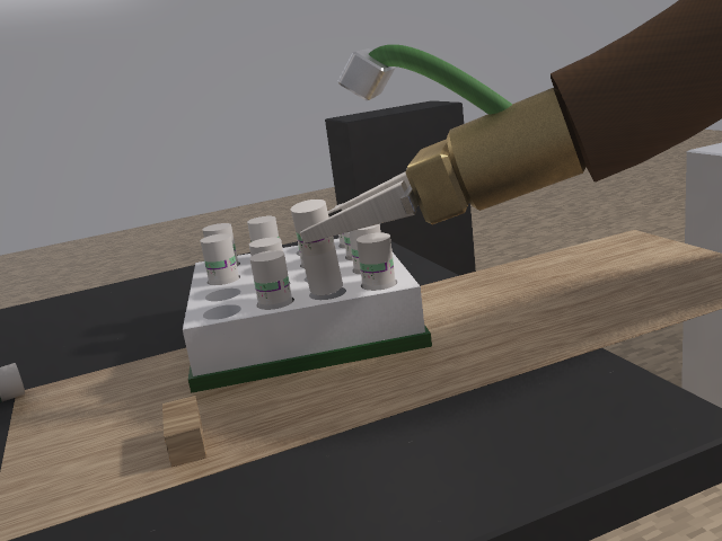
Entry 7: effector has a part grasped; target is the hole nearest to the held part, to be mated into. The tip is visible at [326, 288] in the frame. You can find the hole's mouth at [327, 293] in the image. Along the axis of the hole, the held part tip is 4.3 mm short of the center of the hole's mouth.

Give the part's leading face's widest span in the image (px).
30
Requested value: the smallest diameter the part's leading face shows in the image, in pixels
13
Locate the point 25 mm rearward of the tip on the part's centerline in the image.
[320, 258]
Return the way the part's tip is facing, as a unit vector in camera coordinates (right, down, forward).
[0.18, 0.89, 0.42]
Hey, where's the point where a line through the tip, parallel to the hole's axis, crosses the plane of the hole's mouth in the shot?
[327, 293]
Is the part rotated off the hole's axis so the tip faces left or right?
Right
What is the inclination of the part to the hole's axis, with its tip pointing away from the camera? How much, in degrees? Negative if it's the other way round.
6
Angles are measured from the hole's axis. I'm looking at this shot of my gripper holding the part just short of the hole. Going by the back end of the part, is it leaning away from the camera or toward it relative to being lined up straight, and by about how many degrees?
Toward the camera, 6°
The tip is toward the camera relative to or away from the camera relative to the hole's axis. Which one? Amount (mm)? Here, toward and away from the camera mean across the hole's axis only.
Can't tell exactly from this view: probably between 3.0 mm toward and 9.0 mm away. I'd look again from closer, or from another side.
